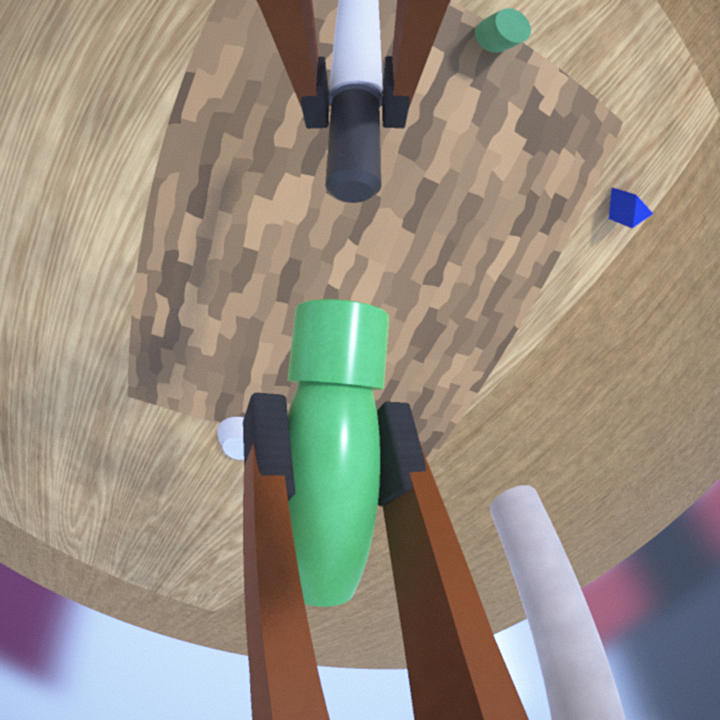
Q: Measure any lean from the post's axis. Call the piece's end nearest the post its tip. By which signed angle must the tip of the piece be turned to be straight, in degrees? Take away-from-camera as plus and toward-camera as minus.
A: +1.7°
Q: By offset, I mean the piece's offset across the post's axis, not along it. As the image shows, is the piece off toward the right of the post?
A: No
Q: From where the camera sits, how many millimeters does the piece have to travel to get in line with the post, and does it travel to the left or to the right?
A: 1.8 mm, to the right
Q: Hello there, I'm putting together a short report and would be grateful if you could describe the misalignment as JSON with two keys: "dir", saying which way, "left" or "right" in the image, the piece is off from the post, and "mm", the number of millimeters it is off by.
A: {"dir": "left", "mm": 1.8}
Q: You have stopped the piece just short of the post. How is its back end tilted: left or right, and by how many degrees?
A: Left, 4.0°
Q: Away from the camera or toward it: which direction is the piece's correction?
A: Away from the camera.
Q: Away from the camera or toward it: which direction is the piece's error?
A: Toward the camera.
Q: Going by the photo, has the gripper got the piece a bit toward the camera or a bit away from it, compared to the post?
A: A bit toward the camera, 3.3 mm.
